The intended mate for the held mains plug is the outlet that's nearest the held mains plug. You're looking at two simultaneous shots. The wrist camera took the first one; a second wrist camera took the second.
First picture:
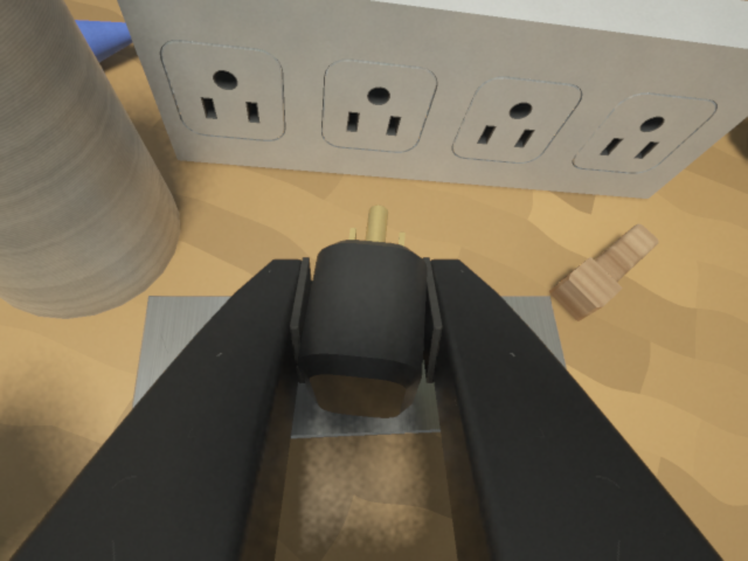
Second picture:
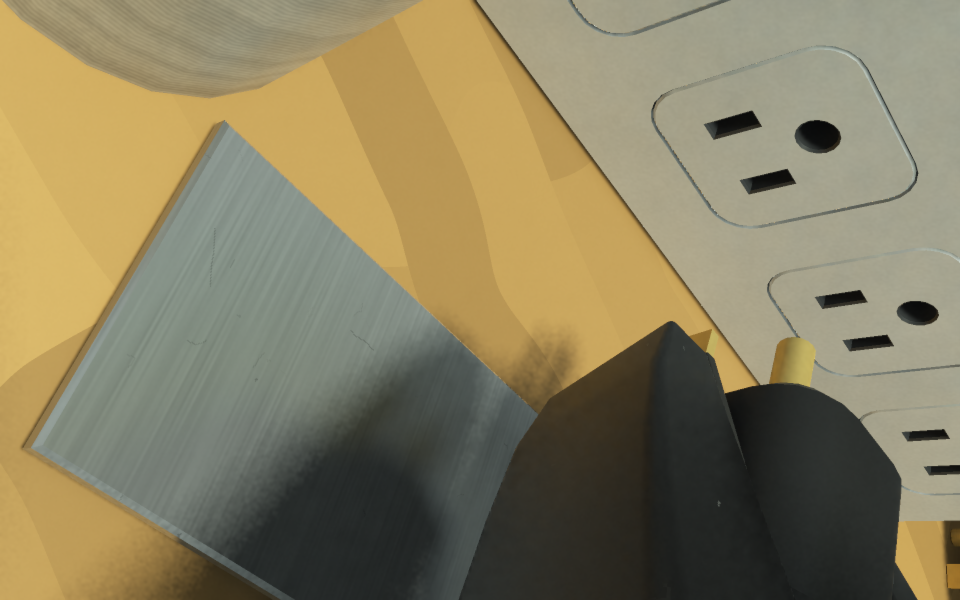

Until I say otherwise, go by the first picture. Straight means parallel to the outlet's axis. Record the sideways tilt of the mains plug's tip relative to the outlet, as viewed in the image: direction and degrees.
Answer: Right, 6°

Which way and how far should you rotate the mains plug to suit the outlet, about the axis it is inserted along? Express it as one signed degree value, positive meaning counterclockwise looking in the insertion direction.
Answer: -7°

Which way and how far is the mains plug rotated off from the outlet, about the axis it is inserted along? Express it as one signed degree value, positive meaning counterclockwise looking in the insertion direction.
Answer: +7°

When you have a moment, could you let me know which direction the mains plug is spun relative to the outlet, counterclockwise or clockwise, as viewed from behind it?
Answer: Counterclockwise

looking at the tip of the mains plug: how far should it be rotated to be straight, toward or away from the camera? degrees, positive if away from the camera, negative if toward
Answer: -5°

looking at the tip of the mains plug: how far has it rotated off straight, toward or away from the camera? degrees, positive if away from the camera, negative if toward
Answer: +5°

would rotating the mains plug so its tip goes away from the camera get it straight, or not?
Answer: no

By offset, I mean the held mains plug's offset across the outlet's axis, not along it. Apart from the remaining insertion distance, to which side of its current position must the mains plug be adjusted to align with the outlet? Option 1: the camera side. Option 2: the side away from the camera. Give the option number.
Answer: 2

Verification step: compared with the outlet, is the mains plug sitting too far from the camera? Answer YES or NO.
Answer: NO
